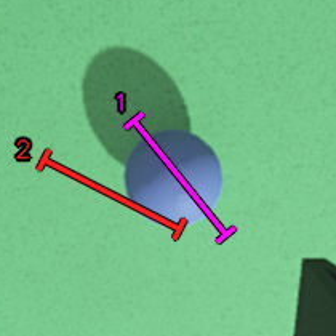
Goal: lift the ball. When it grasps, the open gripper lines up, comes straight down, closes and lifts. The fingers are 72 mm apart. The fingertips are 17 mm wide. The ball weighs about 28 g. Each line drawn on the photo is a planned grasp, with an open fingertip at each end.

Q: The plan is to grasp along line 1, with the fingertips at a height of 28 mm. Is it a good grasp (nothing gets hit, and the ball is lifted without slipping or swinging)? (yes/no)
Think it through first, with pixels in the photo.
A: Open fingertips: [134, 120] and [226, 234]
Way in: clear.
The fingers overlap it by 17 mm from their tips.
Width at the pads: 42 mm
Once gripped, the pads press on it about 10° from head-on.
Weight: about 28 g
Center of mass: [172, 177], 3 mm horizontally from the middle of where it's gripped
The pads can hold that.
Answer: yes
